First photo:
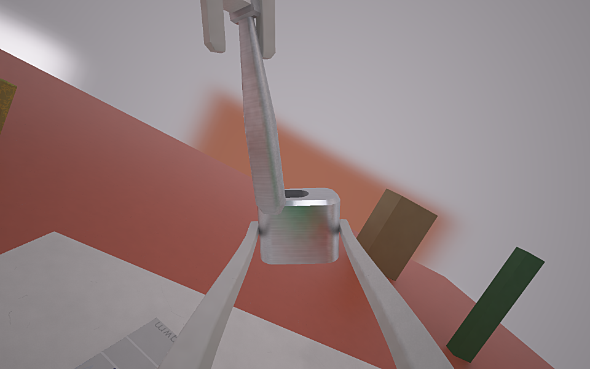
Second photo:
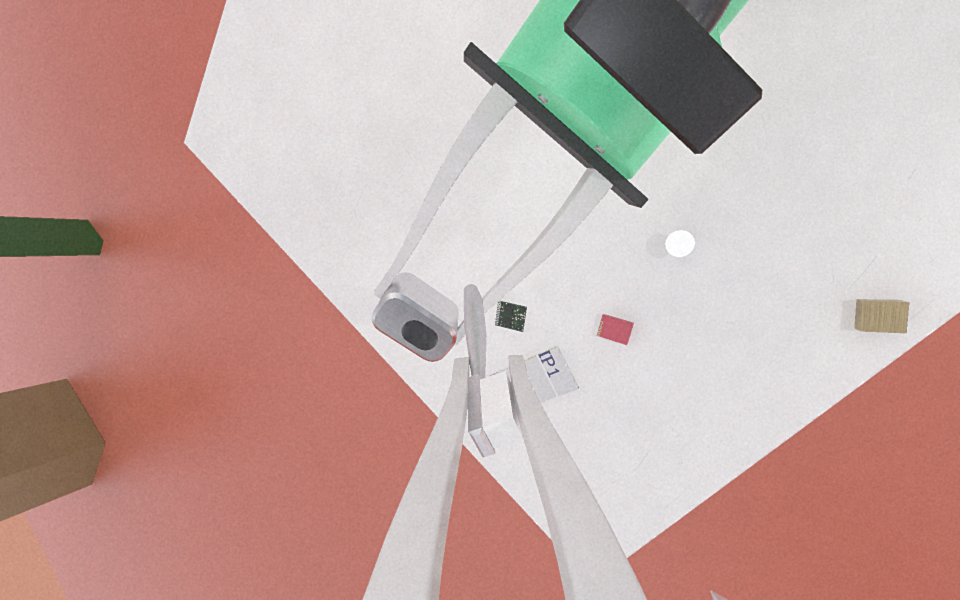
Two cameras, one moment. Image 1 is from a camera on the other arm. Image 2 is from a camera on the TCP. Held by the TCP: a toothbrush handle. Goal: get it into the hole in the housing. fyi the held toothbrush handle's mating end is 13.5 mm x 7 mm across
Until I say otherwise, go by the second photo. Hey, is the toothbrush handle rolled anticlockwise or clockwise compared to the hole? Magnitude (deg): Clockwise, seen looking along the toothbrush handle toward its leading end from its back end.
Clockwise, 31 degrees
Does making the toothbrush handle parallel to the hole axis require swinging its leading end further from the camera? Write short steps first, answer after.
Leading end at (473, 292)
50 mm back along its center line: (476, 350)
If it were straight, that would be at (473, 338)
The difference has a component of 11.5 px further from the camera
At about 2.35 px/mm, that's 11.5 / 2.35 = 4.9 mm
Its back end leans asin(4.9 / 50) = 6° that way, so its leading end points nearer to the camera
Answer: Yes
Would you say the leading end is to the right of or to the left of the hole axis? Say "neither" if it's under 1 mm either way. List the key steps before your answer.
Leading end at (473, 292), hole at (419, 335)
Gap along the axis ≈ 4.4 mm
Pushed straight in, it lands at (473, 289)
Its miss has a component of 45.6 px to the right
Scale that way ≈ 1.96 px/mm
Offset = 45.6 / 1.96 = 23.3 mm
Answer: Right
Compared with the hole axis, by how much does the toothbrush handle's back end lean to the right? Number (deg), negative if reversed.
2
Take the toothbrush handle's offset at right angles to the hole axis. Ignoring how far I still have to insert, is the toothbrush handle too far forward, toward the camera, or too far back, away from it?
It's too far forward.
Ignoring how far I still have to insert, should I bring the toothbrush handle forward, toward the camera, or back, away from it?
I should bring it back.
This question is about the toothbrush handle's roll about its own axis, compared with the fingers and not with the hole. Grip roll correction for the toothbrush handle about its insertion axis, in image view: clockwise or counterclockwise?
clockwise
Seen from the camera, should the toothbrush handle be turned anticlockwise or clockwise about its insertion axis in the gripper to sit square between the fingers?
Clockwise
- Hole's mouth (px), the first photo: (290, 193)
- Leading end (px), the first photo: (272, 212)
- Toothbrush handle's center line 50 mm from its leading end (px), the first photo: (254, 83)
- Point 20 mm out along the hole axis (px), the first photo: (289, 158)
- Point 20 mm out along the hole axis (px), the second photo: (414, 354)
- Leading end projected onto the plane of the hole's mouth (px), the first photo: (272, 222)
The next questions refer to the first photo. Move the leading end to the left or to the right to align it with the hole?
Right
